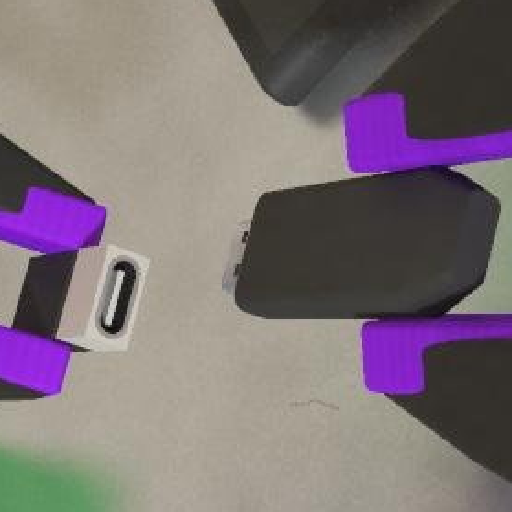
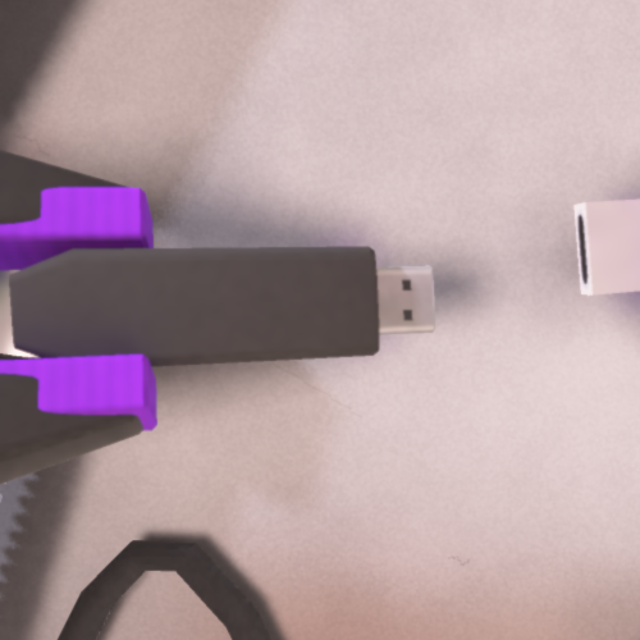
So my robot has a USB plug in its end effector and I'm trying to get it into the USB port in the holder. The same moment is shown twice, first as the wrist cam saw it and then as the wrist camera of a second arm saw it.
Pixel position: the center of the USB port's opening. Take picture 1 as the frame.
(118, 297)
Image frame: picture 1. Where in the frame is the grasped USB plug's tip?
(237, 258)
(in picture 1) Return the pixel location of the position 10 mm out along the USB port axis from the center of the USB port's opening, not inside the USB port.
(158, 292)
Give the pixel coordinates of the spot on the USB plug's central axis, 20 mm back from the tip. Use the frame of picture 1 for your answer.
(328, 250)
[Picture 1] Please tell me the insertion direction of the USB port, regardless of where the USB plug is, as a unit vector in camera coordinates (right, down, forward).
[-0.62, 0.00, 0.78]
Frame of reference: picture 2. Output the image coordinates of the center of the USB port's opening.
(583, 249)
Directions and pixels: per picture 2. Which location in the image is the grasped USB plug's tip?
(432, 299)
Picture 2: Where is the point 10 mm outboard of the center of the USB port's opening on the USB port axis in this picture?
(504, 255)
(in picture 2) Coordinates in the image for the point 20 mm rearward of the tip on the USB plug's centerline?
(260, 304)
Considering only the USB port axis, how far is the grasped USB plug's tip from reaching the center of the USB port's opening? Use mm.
18.7 mm
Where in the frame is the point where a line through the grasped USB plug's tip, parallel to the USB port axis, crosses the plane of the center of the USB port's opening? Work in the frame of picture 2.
(578, 286)
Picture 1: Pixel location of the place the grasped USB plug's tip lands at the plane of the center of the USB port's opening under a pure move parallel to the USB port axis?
(155, 269)
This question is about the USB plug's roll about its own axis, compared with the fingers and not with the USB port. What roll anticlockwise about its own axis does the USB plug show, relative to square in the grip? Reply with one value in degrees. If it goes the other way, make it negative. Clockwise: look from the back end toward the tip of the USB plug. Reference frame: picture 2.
-21
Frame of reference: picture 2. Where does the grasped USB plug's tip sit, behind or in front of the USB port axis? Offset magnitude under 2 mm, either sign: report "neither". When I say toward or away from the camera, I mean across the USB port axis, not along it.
Behind
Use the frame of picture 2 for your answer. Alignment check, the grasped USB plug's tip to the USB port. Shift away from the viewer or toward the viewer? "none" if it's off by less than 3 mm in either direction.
Toward
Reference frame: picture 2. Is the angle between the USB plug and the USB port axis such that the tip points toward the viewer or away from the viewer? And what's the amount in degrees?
Away, 4 degrees
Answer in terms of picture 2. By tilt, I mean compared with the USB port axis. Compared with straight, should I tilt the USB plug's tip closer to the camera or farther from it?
Closer to the camera.
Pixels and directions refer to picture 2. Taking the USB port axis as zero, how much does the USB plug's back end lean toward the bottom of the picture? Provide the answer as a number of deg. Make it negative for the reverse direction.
-3
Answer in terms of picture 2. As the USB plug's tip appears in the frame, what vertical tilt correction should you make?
Tip tilted up
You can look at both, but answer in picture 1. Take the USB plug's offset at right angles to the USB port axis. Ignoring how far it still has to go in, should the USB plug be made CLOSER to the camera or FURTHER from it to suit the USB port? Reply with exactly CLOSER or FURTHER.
CLOSER
